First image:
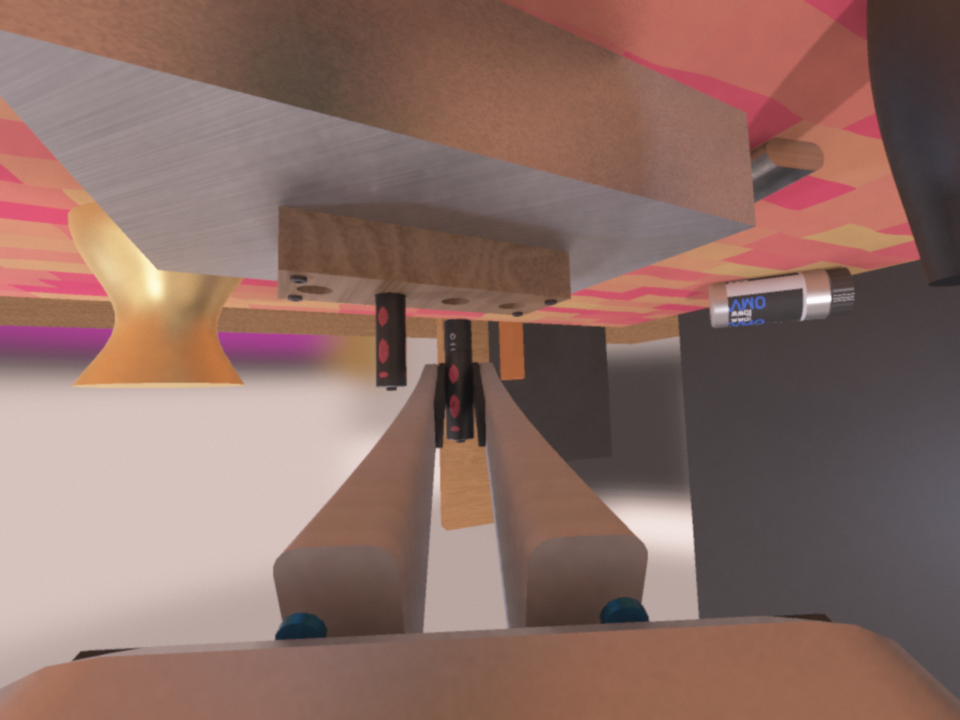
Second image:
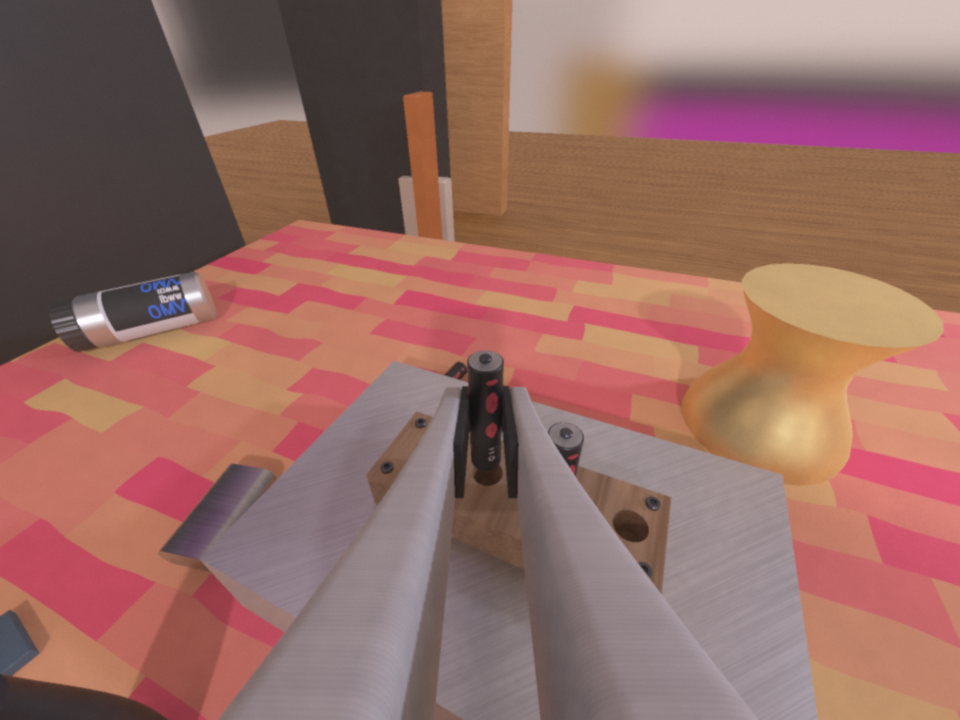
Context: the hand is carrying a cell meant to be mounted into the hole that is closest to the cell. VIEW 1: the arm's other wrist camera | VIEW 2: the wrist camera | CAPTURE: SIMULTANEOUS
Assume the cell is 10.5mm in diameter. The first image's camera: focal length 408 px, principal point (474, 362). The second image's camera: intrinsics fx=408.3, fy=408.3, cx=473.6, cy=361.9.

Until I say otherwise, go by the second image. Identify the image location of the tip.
(485, 459)

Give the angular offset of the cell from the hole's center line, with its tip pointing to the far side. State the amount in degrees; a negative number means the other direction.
0

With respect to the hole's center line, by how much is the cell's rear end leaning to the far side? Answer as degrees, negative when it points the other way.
0

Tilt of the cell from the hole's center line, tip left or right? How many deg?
0 deg

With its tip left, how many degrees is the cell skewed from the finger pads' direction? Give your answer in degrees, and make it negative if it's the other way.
0

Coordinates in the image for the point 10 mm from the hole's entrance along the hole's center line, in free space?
(487, 454)

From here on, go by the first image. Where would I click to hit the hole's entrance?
(455, 301)

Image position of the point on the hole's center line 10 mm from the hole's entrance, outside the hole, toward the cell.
(456, 327)

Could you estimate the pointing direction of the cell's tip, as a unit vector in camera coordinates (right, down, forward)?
[-0.03, -1.00, 0.08]

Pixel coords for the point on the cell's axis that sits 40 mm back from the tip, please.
(460, 427)

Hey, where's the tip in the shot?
(457, 320)

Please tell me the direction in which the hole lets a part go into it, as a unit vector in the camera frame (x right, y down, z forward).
[-0.03, -1.00, 0.08]

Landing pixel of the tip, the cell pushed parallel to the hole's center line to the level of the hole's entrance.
(457, 301)

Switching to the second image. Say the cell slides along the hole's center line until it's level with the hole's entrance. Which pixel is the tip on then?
(485, 471)

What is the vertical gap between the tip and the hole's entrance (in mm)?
7.3 mm

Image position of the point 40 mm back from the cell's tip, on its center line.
(485, 371)

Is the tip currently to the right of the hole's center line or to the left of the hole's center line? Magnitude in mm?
Left, 0.6 mm

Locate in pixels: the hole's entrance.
(487, 472)
